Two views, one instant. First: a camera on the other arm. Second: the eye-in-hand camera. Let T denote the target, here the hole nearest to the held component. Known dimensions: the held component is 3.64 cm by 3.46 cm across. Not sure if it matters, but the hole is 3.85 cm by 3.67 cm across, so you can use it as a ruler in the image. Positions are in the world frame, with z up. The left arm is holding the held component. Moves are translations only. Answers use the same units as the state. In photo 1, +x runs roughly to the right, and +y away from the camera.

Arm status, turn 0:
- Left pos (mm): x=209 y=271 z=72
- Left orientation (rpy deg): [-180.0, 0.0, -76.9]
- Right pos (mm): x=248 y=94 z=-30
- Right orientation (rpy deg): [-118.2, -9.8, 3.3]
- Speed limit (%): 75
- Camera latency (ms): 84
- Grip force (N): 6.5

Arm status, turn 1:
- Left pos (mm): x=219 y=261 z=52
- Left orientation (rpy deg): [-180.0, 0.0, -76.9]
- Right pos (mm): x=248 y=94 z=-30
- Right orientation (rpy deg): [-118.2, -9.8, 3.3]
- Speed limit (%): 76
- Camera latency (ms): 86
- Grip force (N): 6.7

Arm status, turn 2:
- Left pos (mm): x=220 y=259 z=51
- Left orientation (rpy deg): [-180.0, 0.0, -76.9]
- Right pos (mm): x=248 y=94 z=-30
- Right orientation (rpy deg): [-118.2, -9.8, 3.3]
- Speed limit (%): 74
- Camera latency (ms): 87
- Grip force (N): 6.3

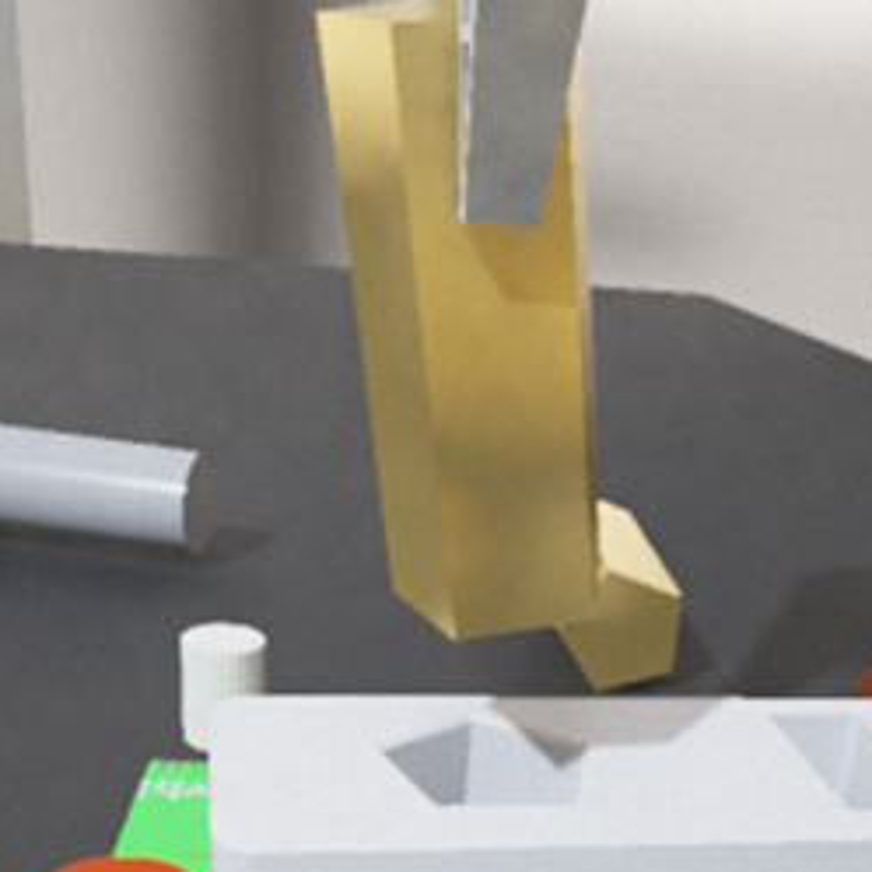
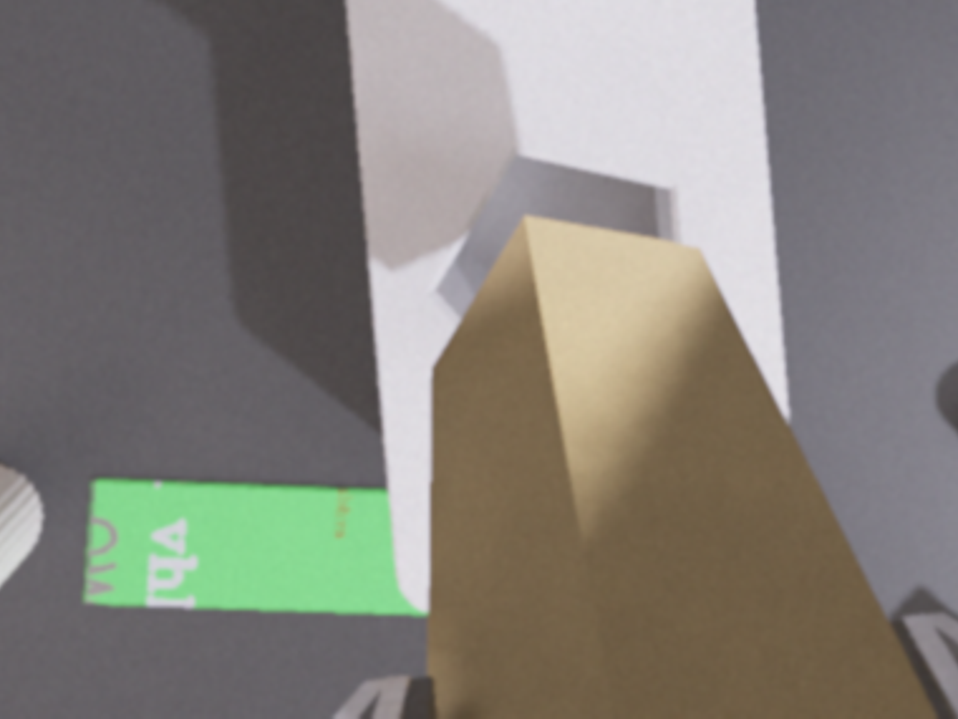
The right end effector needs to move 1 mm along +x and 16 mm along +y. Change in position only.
x=1 y=16 z=0
